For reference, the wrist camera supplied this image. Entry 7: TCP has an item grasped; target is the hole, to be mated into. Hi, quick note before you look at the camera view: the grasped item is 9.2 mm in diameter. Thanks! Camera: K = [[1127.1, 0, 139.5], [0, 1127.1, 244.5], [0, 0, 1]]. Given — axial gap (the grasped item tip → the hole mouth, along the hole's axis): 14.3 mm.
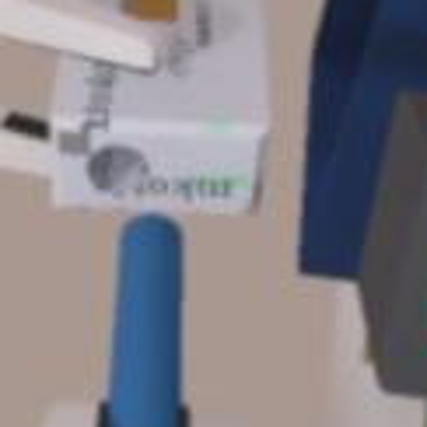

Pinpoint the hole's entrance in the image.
x=118, y=169
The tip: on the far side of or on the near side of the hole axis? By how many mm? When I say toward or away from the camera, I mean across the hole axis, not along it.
Near side, 0.5 mm
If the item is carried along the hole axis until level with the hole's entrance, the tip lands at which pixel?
x=155, y=169
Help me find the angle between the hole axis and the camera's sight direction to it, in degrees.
40 degrees
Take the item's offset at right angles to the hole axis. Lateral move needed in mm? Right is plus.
-5.6 mm
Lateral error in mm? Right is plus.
5.6 mm
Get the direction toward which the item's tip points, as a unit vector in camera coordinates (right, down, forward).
[0.04, -0.69, 0.72]
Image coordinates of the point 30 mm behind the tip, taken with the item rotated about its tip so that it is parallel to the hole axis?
x=144, y=399
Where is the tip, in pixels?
x=151, y=233
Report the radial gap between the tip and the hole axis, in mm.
5.6 mm
